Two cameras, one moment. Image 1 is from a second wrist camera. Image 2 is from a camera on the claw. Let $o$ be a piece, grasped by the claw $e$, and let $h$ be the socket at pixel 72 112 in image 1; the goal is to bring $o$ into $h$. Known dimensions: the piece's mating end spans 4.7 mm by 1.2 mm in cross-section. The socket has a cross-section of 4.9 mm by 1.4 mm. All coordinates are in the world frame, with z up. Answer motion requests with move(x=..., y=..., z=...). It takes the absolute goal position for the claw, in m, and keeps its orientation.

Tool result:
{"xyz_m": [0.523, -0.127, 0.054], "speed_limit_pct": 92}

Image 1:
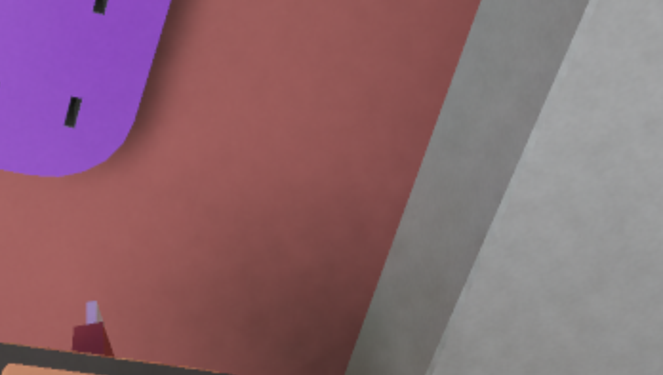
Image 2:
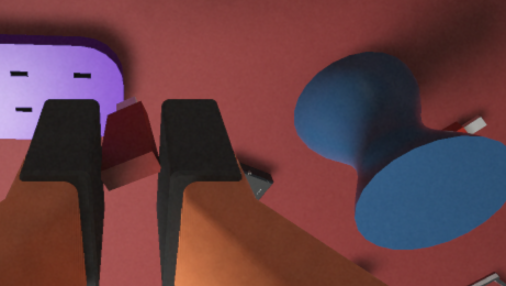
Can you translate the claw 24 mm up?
move(x=0.523, y=-0.127, z=0.078)
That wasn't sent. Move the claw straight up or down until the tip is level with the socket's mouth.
move(x=0.523, y=-0.127, z=0.028)
